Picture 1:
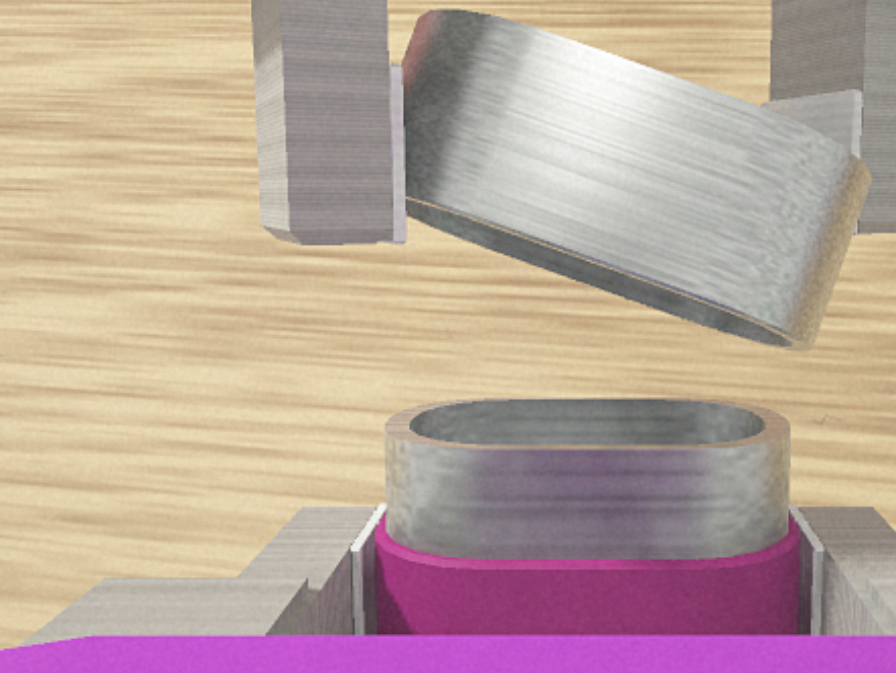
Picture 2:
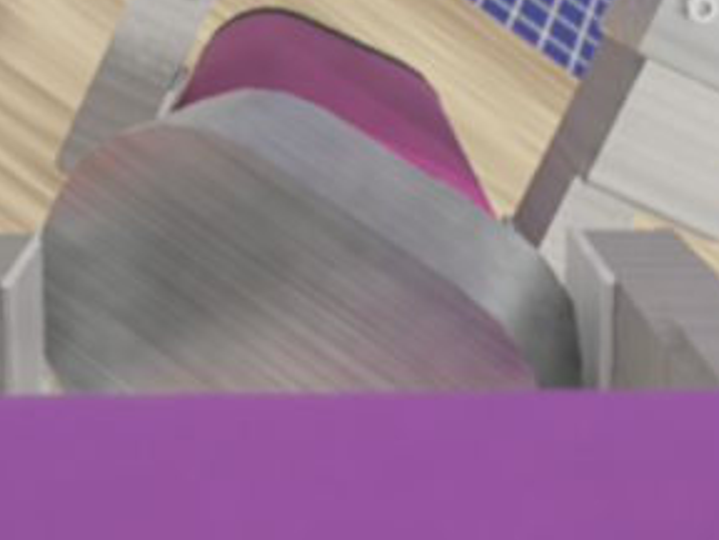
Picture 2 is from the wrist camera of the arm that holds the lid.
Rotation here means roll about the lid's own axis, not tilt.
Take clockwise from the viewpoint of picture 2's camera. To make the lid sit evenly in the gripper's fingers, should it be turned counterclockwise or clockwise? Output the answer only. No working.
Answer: counterclockwise
